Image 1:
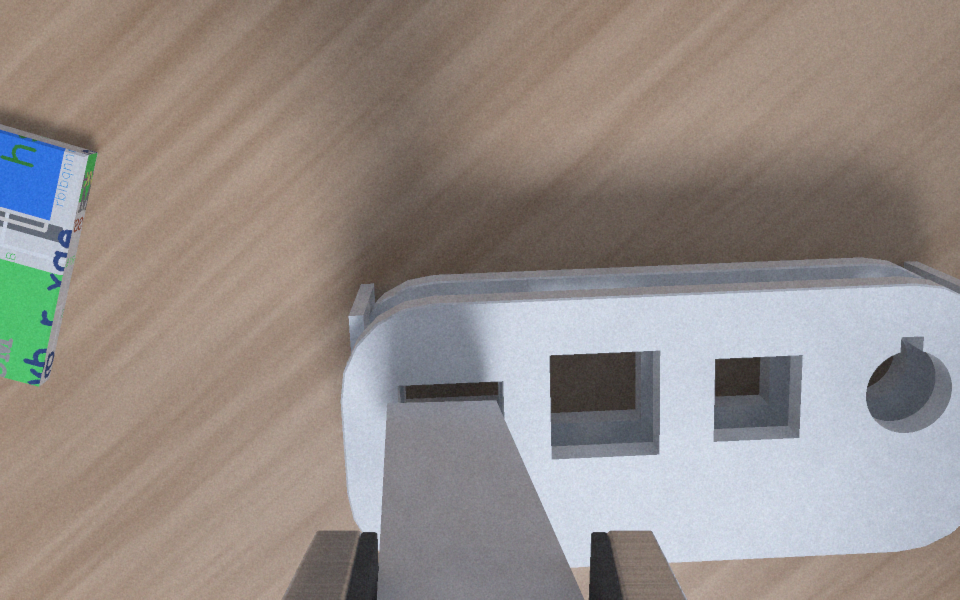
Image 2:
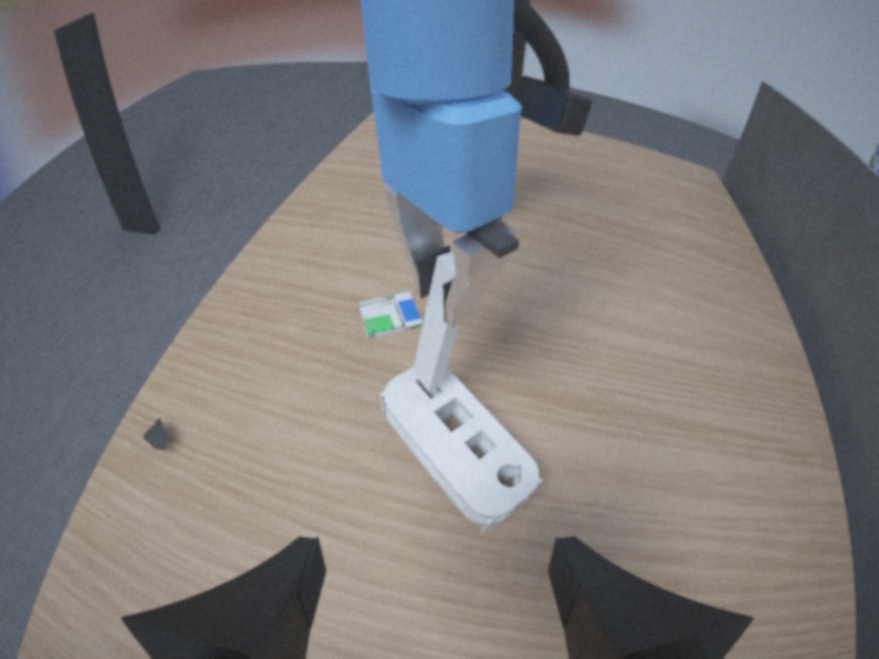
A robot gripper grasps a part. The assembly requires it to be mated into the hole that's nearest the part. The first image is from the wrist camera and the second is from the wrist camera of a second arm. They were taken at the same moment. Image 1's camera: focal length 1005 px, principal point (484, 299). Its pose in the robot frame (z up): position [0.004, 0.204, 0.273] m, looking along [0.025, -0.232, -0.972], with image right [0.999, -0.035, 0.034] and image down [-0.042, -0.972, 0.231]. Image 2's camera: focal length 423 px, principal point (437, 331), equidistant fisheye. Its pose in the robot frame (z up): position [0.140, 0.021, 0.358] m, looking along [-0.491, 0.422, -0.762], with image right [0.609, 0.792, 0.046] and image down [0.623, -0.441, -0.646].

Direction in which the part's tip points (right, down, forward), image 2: [-0.17, 0.66, 0.73]
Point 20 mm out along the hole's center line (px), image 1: (451, 449)
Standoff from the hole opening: 9.7 mm
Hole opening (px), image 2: (428, 386)
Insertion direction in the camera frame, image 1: [-0.03, -0.23, 0.97]
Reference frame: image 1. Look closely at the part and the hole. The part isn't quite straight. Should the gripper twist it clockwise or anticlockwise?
anticlockwise
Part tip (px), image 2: (427, 377)
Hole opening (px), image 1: (451, 412)
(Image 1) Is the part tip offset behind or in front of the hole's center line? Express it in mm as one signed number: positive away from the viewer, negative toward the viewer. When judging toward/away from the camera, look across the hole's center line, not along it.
+0.5
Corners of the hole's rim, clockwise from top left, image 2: (414, 380), (426, 373), (443, 391), (430, 399)
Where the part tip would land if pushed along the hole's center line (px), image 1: (442, 415)
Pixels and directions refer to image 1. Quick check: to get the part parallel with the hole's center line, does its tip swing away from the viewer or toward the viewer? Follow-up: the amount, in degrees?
7° toward
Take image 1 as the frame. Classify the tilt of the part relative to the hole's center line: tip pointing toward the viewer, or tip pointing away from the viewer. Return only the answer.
Away
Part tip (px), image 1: (442, 432)
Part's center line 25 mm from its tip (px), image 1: (448, 469)
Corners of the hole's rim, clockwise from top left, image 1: (397, 385), (503, 381), (505, 438), (400, 443)
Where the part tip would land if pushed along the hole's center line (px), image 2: (426, 384)
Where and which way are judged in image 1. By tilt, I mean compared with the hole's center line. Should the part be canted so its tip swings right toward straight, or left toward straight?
Right
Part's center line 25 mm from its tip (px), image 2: (432, 357)
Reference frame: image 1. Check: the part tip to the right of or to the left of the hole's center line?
Left
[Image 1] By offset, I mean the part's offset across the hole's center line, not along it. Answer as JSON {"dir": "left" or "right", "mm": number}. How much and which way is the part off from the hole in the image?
{"dir": "left", "mm": 1.8}
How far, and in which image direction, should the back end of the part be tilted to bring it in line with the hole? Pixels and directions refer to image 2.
7° to the left
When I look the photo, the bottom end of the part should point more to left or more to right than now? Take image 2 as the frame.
right
